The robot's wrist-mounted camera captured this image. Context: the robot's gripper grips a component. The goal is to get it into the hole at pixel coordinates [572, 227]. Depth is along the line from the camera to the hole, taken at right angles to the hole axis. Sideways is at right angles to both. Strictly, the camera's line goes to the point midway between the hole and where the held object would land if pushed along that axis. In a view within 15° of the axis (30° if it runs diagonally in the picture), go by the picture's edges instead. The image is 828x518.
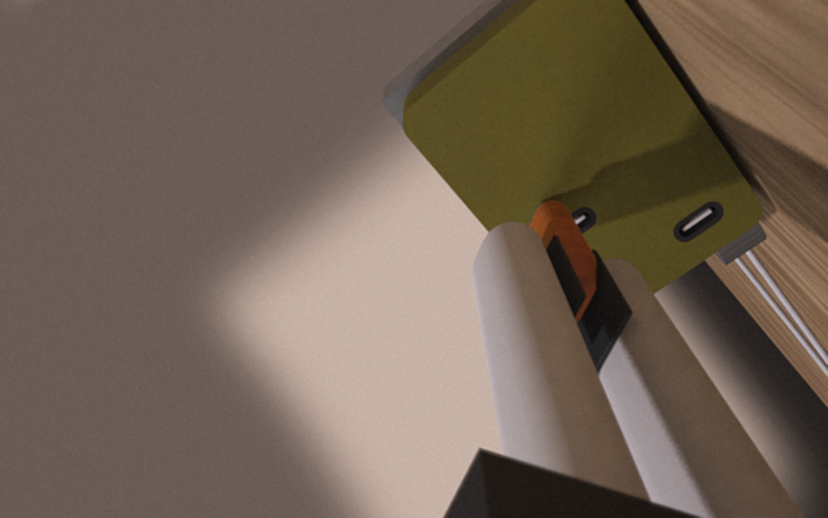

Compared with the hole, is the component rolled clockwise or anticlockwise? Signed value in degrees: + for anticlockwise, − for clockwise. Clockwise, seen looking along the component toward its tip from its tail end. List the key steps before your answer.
Across its tip, its midline runs from (529, 235) to (546, 200)
Matched to the hole, that would run from (521, 229) to (554, 205)
So it's rolled about 29° anticlockwise
=> 29
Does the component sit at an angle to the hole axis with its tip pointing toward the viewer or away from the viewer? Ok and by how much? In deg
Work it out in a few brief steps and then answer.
If it were straight, the component would be seen about 23° from end-on
It's seen about 23° from end-on
Its tail end leans 23 - 23 = 0°
=> 0°
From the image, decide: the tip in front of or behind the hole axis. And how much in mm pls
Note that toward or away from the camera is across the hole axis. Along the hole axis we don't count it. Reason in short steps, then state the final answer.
Tip at (538, 218), hole at (572, 227)
Gap along the axis ≈ 0.2 mm
Pushed straight in, it lands at (538, 217)
Its miss has a component of 23.6 px toward the viewer
Scale that way ≈ 4.47 px/mm
Offset = 23.6 / 4.47 = 5.3 mm
=> 5.3 mm in front
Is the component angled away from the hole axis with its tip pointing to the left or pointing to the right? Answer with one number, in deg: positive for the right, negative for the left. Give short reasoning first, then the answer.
Tip at (538, 218)
10 mm back along its center line: (546, 236)
If it were straight, that would be at (546, 236)
The difference has a component of 0.0 px to the right
At about 5.29 px/mm, that's 0.0 / 5.29 = 0.0 mm
Its tail end leans asin(0.0 / 10) = 0° that way
=> 0
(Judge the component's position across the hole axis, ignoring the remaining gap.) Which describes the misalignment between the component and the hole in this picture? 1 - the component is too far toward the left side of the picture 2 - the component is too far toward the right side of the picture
1
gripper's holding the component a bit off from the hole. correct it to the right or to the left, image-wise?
to the right
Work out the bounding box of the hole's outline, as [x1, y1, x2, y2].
[553, 212, 590, 242]
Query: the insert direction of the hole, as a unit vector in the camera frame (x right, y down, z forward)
[0.00, -0.41, 0.91]
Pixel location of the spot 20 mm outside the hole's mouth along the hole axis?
(594, 268)
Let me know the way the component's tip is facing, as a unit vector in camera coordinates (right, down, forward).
[0.00, -0.41, 0.91]
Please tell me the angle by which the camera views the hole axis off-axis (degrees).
25
